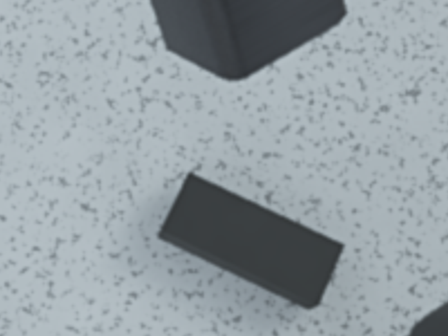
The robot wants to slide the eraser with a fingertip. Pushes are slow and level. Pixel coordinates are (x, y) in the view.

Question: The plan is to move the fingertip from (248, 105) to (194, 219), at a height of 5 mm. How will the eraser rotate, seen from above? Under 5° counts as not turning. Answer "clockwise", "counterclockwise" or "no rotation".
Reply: counterclockwise
